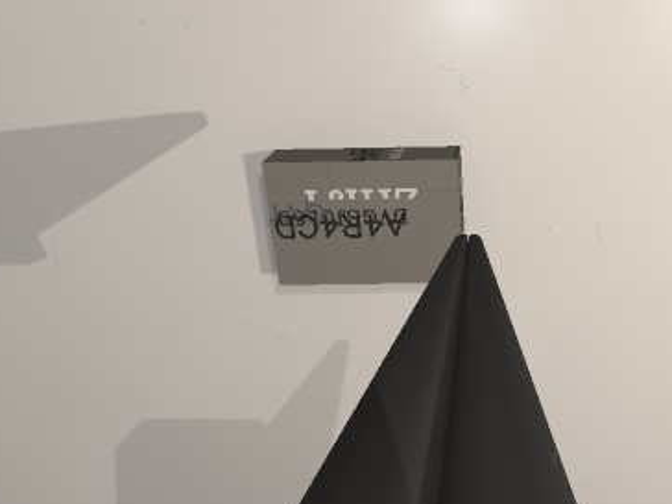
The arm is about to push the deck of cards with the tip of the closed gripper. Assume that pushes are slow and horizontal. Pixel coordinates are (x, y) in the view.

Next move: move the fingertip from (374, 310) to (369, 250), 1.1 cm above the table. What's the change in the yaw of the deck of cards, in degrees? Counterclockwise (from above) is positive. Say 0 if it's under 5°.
0

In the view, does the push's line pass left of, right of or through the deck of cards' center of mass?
Through it

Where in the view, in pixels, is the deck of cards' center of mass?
(369, 216)
